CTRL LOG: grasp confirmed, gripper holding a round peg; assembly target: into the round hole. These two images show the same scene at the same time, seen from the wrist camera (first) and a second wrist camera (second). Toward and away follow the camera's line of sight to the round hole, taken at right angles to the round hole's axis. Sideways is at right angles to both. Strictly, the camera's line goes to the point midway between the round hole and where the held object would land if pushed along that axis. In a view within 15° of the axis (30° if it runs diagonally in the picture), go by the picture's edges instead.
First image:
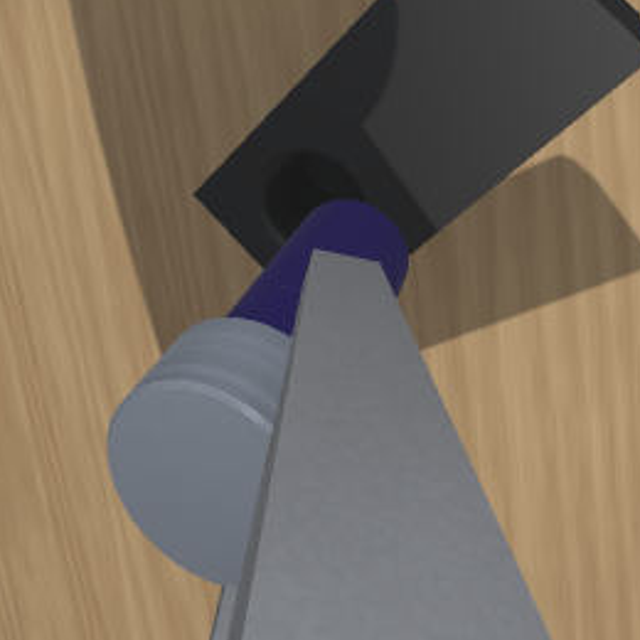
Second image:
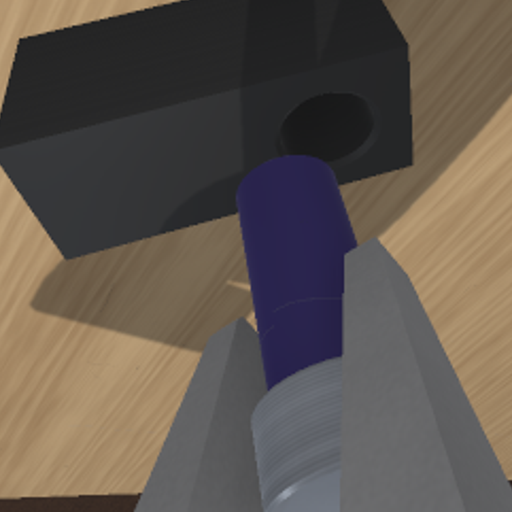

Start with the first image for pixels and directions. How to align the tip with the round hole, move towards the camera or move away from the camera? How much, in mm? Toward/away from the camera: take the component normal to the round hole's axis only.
10.0 mm away

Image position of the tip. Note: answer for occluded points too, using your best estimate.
[354, 249]

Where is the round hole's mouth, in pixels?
[311, 206]

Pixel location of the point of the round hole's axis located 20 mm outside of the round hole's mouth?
[267, 259]

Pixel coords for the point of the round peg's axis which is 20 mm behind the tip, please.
[308, 323]

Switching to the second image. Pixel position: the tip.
[285, 186]

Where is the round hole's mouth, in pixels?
[329, 133]

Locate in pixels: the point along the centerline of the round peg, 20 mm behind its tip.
[310, 286]

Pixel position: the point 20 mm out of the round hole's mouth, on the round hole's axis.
[355, 208]

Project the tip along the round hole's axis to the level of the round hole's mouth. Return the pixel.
[269, 120]

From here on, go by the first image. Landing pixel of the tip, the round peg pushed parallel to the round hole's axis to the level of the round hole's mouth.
[383, 202]

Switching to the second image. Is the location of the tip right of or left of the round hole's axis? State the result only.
Left
